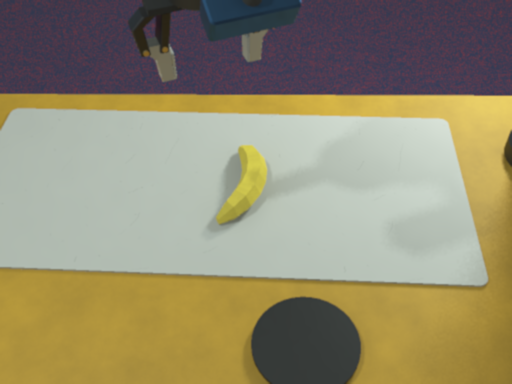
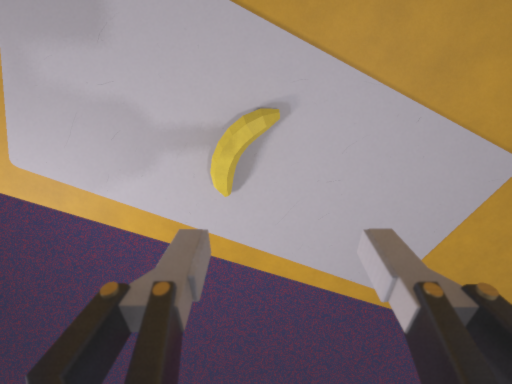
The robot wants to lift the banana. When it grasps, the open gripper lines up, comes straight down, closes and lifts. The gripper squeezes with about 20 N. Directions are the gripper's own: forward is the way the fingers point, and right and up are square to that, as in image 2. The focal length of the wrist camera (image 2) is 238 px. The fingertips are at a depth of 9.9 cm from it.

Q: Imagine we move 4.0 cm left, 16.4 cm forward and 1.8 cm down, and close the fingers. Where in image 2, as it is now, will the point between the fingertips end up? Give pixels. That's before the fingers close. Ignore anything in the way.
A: [231, 149]

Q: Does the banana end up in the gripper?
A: No

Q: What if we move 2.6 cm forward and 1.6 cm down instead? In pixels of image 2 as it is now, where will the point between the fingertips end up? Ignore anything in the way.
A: [278, 230]

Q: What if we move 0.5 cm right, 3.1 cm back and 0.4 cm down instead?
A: [308, 318]

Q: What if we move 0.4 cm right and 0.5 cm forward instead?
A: [291, 232]

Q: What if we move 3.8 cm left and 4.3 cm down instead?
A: [204, 305]

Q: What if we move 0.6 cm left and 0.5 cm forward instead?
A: [269, 233]

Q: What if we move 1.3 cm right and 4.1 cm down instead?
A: [307, 303]

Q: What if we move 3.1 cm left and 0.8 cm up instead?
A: [208, 225]

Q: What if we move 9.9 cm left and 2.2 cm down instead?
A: [71, 277]
